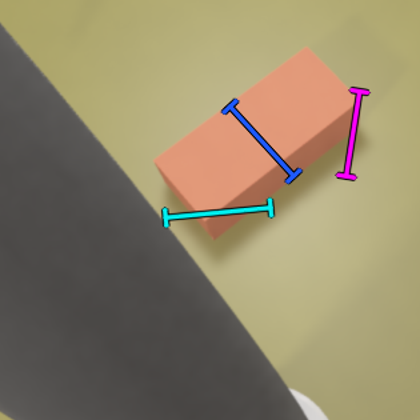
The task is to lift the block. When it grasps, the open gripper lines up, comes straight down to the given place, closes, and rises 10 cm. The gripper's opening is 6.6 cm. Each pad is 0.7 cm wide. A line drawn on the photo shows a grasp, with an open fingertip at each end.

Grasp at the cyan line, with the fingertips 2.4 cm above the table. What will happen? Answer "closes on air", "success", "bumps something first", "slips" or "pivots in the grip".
slips
